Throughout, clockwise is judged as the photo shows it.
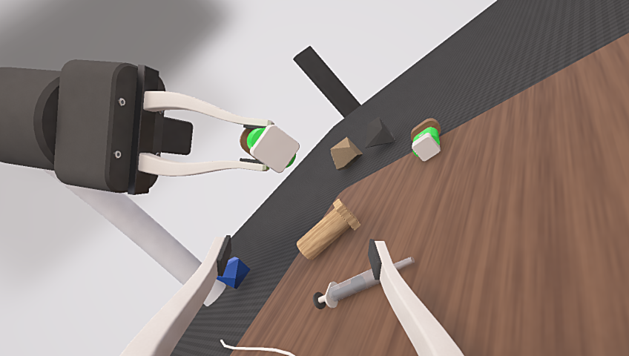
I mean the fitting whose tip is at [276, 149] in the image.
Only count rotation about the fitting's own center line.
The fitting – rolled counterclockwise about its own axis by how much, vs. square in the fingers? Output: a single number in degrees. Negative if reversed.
-29
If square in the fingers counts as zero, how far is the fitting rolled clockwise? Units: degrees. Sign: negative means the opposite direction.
29
